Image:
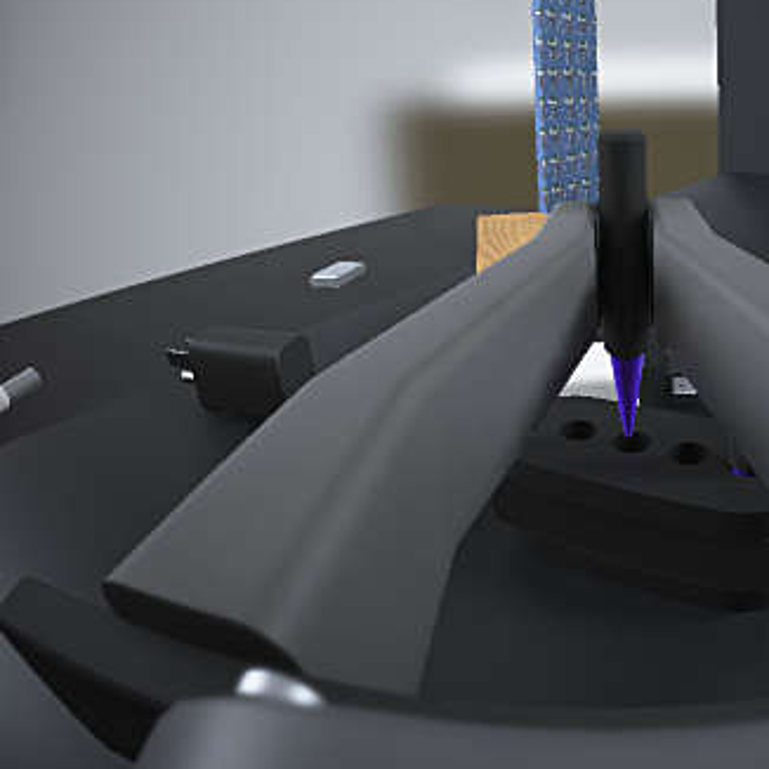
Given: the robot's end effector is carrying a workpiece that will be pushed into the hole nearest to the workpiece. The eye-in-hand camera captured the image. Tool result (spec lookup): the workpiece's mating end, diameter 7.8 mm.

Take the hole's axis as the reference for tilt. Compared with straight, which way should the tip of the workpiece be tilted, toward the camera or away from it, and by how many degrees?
Toward the camera, 5°
